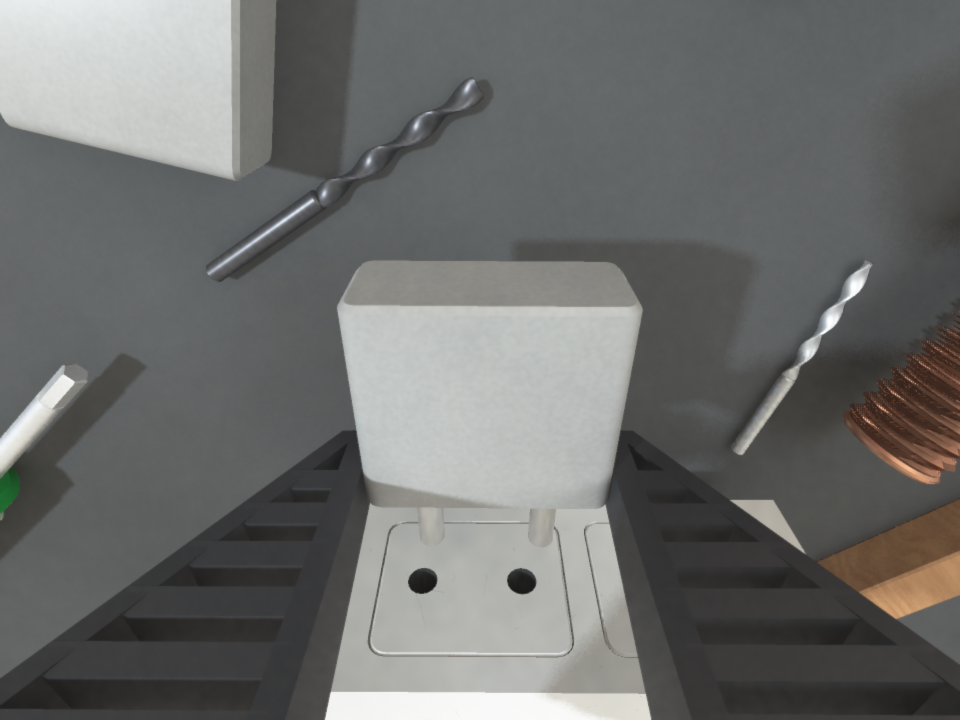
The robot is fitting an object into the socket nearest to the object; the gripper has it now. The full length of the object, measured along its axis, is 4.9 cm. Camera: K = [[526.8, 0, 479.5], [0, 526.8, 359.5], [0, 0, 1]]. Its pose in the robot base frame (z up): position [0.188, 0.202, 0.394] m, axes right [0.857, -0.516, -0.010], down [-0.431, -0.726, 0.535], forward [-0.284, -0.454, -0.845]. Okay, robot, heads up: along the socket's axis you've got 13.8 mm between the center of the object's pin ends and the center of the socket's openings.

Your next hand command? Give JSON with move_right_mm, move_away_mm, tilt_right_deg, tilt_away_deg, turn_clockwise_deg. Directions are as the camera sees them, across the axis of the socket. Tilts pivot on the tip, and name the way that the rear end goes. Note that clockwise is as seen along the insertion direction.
{"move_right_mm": -2.7, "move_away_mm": 1.3, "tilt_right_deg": -1, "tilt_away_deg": 0, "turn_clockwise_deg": 0}
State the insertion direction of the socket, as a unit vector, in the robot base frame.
[-0.51, -0.86, 0.00]
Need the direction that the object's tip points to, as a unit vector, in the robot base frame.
[-0.52, -0.86, 0.00]
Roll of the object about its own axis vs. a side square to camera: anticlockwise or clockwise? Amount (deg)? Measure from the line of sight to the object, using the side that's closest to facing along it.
Anticlockwise, 0.6°
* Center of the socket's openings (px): (472, 580)
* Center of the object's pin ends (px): (486, 538)
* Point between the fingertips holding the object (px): (487, 445)
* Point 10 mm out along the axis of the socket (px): (471, 546)
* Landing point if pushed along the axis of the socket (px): (486, 586)
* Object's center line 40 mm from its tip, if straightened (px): (485, 342)
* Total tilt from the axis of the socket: 0.6°
